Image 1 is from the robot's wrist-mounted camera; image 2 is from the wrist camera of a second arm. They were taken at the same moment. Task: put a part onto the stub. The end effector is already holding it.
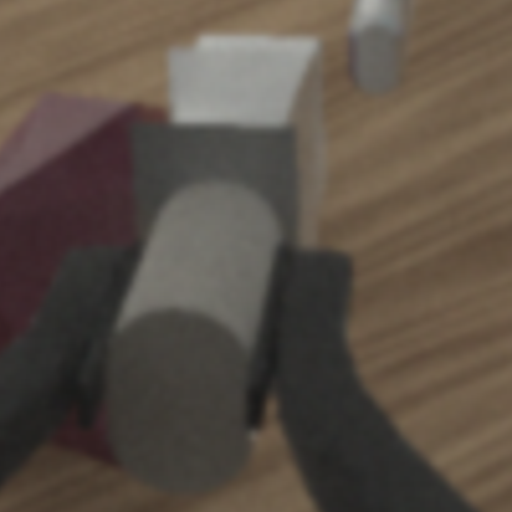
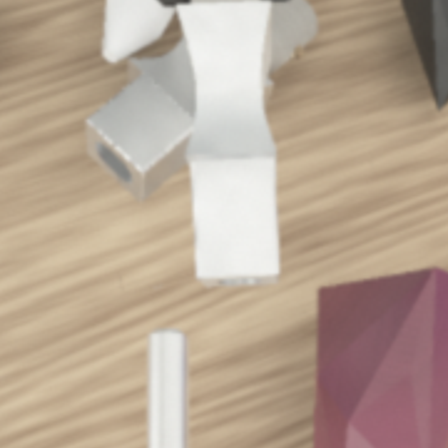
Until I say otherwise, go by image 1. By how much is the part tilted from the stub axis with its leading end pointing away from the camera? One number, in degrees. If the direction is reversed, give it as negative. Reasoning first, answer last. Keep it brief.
If it were straight, the part would be seen about 30° from end-on
It's seen about 20° from end-on
Its rear end leans 30 - 20 = 10° toward the camera, so its leading end points away from the camera
Answer: 10
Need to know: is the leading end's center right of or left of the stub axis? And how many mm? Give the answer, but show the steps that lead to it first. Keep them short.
Leading end at (261, 114), stub at (376, 59)
Gap along the axis ≈ 11.0 mm
Pushed straight on, it lands at (272, 74)
Its miss has a component of 98.6 px left
Scale that way ≈ 7.53 px/mm
Offset = 98.6 / 7.53 = 13.1 mm
Answer: left, 13.1 mm
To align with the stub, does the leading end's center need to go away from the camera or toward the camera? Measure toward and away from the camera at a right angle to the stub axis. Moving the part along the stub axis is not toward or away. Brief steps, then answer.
Image 1: leading end at (261, 114), stub at (376, 59)
Image 2: leading end at (240, 281), stub at (168, 333)
Let g be the gap along the axis, d the offset away from image 1's camera, and s the offset to the right in image 1
s ≈ -13.1 mm
In image 1 it looks 9.3 mm out along the axis: 0.46 g + 0.88 d + 0.06 s = 9.3
In image 2 it looks 10.7 mm out along the axis: 0.98 g - 0.18 d - 0.06 s = 10.7
Solving: g = 11.2 mm, d = 5.6 mm
Answer: toward
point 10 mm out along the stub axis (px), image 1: (371, 95)
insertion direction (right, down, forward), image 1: [0.06, -0.53, 0.84]
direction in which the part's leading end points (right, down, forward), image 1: [0.01, -0.38, 0.92]
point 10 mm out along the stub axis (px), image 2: (169, 283)
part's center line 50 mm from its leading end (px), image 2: (227, 16)
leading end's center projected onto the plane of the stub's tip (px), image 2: (239, 335)
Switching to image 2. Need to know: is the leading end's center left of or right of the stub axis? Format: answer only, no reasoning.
right
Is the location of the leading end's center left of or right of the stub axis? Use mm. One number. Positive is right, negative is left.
14.2
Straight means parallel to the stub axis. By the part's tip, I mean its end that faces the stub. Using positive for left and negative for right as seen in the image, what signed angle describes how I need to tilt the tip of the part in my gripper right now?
3°
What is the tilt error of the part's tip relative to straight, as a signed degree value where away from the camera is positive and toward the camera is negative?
+10°
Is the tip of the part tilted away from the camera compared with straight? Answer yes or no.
yes
